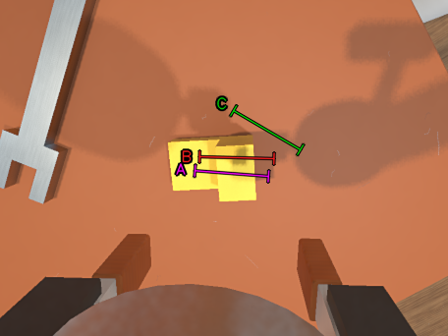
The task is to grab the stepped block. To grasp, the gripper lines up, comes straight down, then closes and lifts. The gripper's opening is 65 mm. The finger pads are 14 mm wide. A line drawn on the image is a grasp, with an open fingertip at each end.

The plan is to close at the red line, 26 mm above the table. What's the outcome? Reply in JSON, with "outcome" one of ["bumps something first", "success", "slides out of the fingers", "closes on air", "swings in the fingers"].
{"outcome": "success"}
